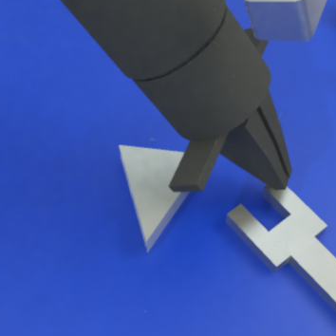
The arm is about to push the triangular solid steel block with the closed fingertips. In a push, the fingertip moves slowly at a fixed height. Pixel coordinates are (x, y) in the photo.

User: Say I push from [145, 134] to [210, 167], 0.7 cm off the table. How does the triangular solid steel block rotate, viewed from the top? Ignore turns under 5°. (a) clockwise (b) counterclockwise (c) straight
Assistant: a
